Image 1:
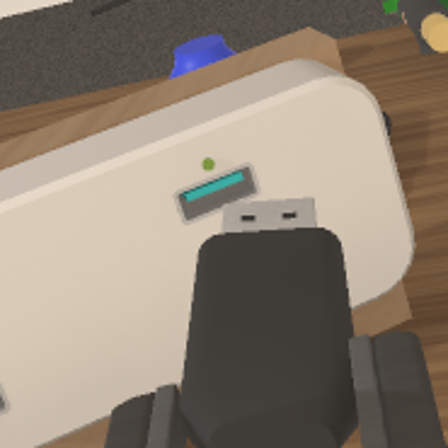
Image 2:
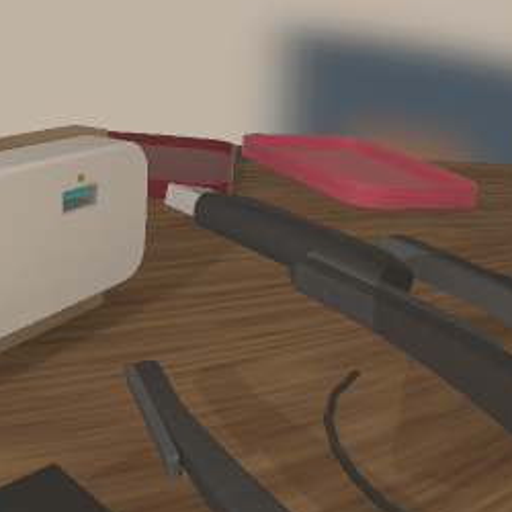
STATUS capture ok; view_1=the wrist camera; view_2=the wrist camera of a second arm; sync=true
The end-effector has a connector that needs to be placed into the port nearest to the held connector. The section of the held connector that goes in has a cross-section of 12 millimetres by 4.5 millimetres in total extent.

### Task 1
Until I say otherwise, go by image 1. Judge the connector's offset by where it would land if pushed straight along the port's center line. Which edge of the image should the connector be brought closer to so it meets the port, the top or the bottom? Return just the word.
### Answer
bottom

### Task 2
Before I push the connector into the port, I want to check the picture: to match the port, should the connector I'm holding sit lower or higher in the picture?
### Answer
lower
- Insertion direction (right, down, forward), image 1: [-0.32, -0.23, 0.92]
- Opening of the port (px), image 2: (80, 198)

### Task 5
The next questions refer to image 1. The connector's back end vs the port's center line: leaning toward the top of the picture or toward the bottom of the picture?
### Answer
Down
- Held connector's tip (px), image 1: (270, 215)

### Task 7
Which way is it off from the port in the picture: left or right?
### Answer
Left

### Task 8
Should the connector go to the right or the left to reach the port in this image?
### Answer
The right

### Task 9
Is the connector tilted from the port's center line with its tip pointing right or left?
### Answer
Right

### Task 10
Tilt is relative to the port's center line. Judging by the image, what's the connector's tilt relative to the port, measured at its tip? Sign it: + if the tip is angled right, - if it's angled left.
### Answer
19°
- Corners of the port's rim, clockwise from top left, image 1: (177, 194), (248, 165), (257, 192), (186, 221)

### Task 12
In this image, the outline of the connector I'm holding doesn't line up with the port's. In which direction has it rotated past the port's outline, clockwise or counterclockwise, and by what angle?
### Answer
Clockwise, 12°.

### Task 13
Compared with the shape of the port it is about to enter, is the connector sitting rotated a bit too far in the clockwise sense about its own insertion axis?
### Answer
Yes
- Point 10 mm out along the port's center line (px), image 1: (236, 212)
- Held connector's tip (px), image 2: (187, 196)
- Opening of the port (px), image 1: (217, 193)
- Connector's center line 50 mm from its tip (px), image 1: (271, 431)
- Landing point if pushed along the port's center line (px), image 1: (207, 155)
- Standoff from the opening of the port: 30.2 mm

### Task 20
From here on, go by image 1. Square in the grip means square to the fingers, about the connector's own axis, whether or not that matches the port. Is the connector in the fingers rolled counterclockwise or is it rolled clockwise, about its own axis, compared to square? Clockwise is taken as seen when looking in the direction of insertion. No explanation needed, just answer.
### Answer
Clockwise
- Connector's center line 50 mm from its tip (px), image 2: (382, 278)
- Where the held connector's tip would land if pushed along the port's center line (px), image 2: (80, 172)
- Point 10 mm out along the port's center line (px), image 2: (111, 206)

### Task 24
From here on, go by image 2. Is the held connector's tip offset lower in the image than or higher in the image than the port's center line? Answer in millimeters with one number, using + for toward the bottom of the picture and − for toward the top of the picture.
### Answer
-6.2
